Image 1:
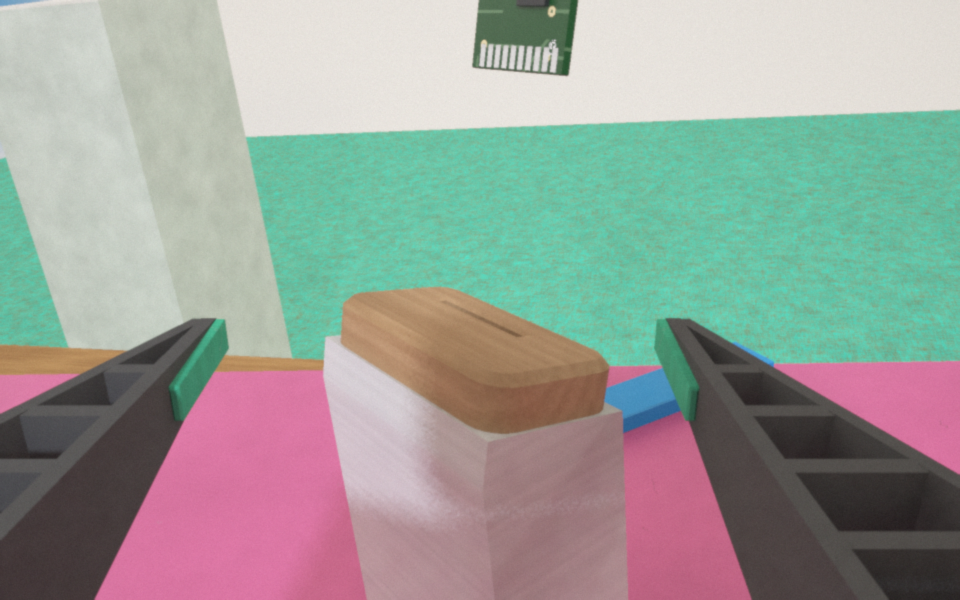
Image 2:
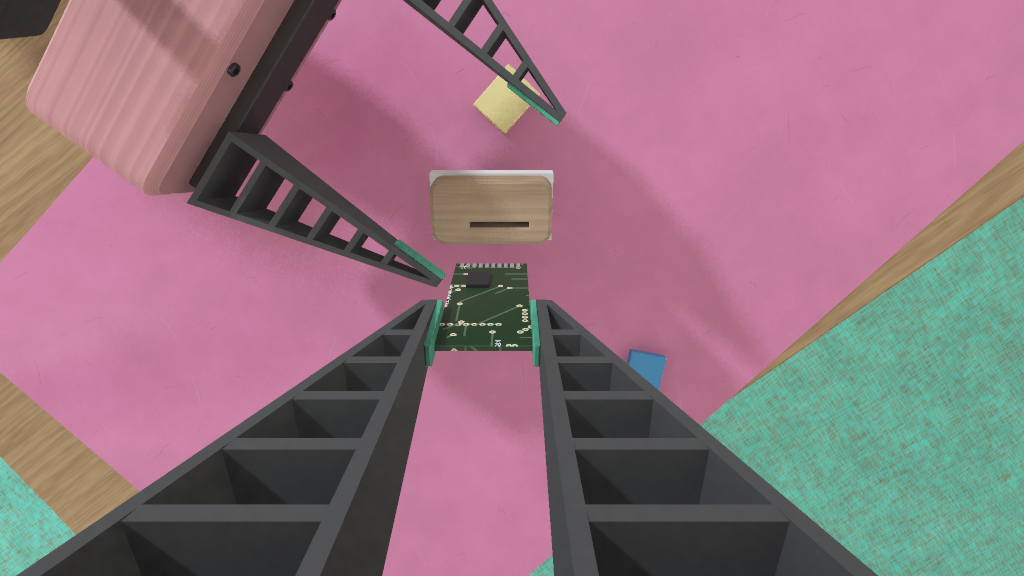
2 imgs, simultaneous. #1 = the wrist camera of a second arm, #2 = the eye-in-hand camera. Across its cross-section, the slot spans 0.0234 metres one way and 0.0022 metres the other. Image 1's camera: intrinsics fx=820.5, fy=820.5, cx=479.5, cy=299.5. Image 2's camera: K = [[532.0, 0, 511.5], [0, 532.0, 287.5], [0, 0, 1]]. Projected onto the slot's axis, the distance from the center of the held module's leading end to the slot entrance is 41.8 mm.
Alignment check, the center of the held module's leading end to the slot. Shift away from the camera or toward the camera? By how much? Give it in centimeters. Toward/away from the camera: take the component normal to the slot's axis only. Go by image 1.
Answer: away, 0.1 cm
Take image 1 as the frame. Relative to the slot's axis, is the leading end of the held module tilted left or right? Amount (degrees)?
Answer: 0°
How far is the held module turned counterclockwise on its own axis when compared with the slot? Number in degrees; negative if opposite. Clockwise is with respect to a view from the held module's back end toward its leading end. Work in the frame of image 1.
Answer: 0
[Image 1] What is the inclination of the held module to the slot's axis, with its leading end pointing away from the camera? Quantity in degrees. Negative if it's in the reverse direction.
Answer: 0
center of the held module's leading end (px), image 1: [517, 71]
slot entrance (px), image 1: [479, 315]
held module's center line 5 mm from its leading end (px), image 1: [520, 39]
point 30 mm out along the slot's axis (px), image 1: [498, 143]
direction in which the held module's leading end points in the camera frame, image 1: [-0.10, 0.96, 0.25]
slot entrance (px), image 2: [499, 225]
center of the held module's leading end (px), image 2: [491, 265]
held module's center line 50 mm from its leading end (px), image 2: [484, 341]
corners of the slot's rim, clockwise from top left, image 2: [469, 222], [528, 222], [528, 227], [469, 227]
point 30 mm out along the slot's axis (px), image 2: [497, 250]
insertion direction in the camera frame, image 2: [0.00, -0.40, 0.92]
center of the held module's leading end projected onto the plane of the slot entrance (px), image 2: [495, 227]
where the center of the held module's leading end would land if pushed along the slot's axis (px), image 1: [489, 317]
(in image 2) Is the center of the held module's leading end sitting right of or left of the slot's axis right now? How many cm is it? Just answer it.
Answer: left, 0.1 cm
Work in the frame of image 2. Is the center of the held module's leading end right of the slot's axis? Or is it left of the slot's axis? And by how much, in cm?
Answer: left, 0.1 cm
